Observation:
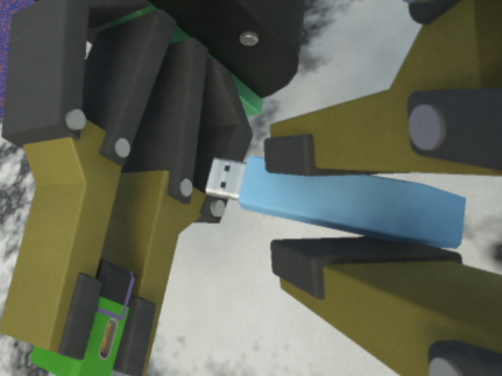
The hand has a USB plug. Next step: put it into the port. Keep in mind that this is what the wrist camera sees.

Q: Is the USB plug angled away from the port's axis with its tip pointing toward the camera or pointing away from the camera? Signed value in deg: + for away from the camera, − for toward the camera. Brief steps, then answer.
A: If it were straight, the USB plug would be seen about 53° from end-on
It's seen about 77° from end-on
Its rear end leans 77 - 53 = 24° away from the camera, so its tip points toward the camera
=> -24
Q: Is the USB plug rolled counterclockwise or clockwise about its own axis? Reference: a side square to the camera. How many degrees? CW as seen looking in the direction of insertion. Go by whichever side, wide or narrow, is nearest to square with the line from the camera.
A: 17 degrees clockwise
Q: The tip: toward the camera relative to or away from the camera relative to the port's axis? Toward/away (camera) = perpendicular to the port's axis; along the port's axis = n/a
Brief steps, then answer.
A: Tip at (209, 175), port at (108, 338)
Gap along the axis ≈ 20.9 mm
Pushed straight in, it lands at (137, 174)
Its miss has a component of 4.6 px away from the camera
Scale that way ≈ 3.07 px/mm
Offset = 4.6 / 3.07 = 1.5 mm
=> away
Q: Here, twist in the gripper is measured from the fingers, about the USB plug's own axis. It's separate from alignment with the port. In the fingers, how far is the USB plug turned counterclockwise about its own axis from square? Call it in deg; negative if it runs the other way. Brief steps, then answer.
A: Across its tip, its midline runs from (205, 193) to (214, 157)
Square in the fingers, that would run from (206, 194) to (212, 156)
So it's rolled about 22° clockwise
=> -22
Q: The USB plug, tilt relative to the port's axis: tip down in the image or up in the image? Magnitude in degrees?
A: 5 degrees up
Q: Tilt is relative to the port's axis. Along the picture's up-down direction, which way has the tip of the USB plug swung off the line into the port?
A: Upward
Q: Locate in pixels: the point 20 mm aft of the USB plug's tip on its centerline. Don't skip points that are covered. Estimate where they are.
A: (316, 195)
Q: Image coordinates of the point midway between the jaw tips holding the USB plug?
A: (328, 203)
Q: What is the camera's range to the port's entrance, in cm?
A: 12.7 cm
